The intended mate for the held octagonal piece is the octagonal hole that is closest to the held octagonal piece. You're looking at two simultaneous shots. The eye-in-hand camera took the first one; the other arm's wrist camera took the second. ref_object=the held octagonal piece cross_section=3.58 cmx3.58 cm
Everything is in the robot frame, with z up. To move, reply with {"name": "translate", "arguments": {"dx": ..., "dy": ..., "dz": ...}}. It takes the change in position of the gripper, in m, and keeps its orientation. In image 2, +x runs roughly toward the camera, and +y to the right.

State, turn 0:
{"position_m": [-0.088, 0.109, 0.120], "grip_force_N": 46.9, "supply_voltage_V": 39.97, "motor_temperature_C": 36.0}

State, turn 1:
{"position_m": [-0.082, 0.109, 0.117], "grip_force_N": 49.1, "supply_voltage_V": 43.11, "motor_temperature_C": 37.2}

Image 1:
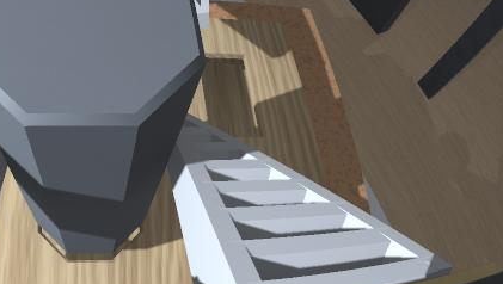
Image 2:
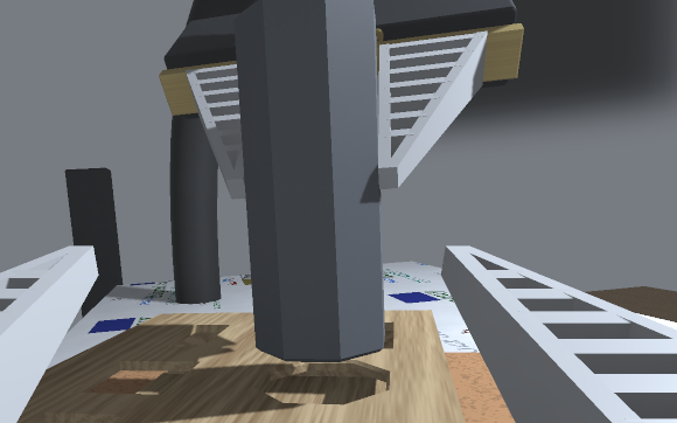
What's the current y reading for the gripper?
0.109

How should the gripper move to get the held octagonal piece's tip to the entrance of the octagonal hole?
{"name": "translate", "arguments": {"dx": 0.000, "dy": 0.000, "dz": -0.010}}

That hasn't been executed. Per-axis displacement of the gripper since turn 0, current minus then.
[0.006, 0.000, -0.003]

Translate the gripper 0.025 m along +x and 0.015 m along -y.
{"name": "translate", "arguments": {"dx": 0.025, "dy": -0.015, "dz": 0.000}}
